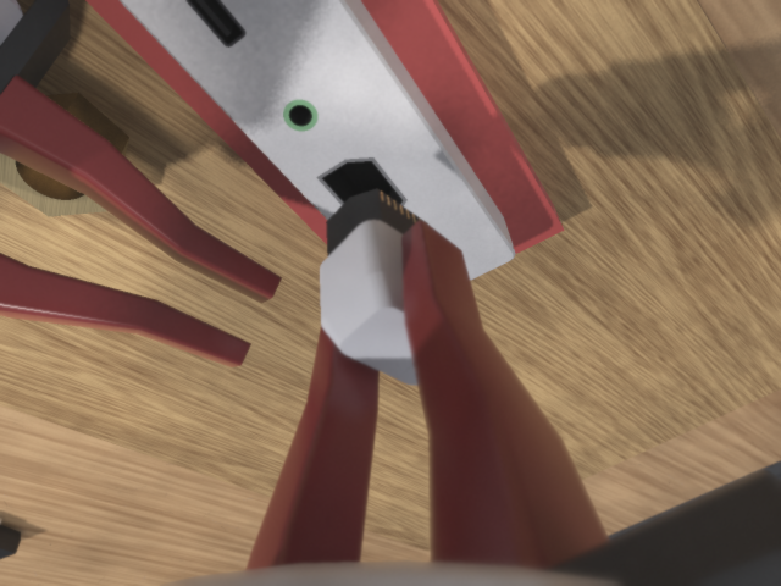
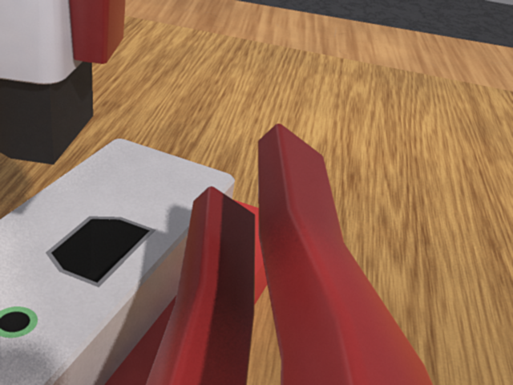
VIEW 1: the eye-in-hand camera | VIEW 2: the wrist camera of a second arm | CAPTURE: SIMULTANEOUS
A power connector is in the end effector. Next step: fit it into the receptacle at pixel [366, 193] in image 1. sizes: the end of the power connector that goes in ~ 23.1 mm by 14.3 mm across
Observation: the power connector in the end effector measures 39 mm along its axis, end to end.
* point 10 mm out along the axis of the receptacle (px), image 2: (99,209)
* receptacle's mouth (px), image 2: (98,245)
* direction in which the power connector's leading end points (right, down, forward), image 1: [-0.10, -0.69, 0.72]
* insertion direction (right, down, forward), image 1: [-0.07, -0.70, 0.71]

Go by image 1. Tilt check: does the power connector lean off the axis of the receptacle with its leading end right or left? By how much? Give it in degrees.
left, 2°

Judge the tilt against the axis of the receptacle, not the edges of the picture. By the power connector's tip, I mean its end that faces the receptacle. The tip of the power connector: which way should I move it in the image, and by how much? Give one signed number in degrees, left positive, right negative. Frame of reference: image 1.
-2°

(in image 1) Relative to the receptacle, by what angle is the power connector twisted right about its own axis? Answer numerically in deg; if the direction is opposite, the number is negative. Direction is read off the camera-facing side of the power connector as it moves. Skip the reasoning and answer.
-15

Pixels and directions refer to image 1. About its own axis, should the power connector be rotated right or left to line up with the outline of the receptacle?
right
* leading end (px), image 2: (40,134)
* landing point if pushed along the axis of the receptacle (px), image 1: (376,157)
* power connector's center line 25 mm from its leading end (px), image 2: (32,12)
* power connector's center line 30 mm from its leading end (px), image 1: (397,315)

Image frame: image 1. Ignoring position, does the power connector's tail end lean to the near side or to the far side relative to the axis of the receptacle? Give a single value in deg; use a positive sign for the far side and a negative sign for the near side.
-1

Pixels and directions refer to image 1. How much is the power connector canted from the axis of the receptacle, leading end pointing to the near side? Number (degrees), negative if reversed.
-1

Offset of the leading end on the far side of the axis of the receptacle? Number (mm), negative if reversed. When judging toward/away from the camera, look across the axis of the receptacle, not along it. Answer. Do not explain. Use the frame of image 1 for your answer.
-11.6
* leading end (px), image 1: (383,225)
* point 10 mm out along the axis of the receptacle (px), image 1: (368,215)
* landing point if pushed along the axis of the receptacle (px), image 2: (44,250)

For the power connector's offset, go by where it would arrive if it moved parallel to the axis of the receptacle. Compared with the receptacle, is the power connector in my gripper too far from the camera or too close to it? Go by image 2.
It's too close to the camera.

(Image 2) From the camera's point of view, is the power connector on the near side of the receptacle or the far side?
The near side.
